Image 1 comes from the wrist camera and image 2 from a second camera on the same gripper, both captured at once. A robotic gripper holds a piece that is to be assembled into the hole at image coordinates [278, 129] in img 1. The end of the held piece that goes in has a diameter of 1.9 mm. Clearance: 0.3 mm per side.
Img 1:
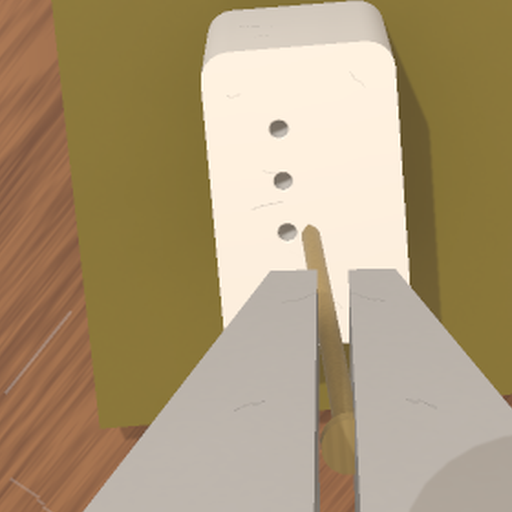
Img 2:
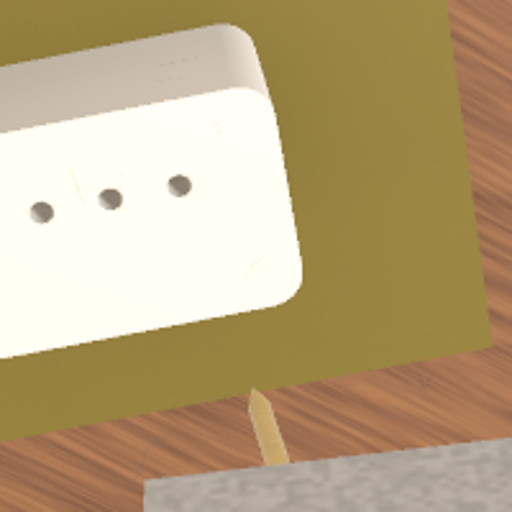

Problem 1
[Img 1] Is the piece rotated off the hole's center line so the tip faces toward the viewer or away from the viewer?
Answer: away
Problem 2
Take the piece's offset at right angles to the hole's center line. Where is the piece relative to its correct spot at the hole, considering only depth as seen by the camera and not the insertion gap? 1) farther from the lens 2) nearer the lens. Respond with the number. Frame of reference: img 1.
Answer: 2
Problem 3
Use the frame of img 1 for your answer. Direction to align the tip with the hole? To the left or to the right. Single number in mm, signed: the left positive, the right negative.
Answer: 3
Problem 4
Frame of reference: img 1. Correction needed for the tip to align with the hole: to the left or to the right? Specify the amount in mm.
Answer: left, 3 mm
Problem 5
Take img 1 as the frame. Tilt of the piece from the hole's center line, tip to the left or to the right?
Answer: left
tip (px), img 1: (308, 225)
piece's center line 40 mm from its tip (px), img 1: (346, 423)
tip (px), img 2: (253, 389)
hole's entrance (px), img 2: (178, 186)
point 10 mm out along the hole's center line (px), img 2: (185, 228)
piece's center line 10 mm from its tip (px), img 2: (275, 455)
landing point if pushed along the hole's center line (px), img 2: (216, 208)
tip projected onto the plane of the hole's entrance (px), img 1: (301, 103)
